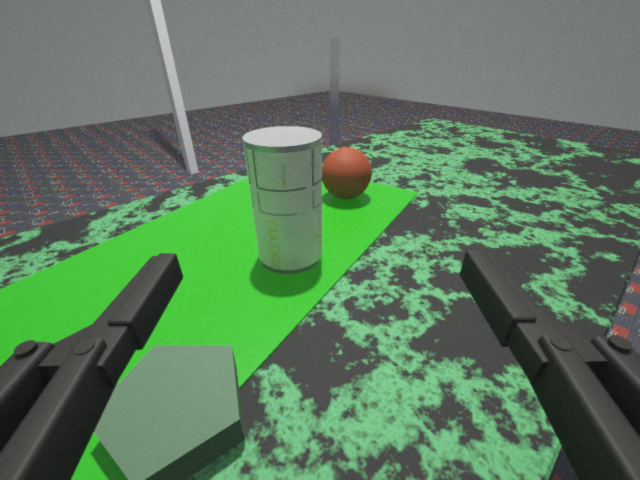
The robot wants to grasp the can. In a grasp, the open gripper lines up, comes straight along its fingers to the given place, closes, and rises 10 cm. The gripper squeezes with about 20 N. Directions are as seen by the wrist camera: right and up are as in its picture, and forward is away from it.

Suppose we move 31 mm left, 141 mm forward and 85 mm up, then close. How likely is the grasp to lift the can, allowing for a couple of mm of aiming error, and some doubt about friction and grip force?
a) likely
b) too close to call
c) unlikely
a

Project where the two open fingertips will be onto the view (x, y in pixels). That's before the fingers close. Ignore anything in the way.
(217, 149) and (347, 147)

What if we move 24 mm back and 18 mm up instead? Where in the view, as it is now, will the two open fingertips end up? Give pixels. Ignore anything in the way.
(146, 214) and (497, 210)

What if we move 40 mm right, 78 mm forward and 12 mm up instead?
(298, 236) and (470, 235)

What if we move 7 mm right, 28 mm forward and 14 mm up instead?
(221, 231) and (449, 229)

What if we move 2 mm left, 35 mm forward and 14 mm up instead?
(207, 232) and (425, 229)
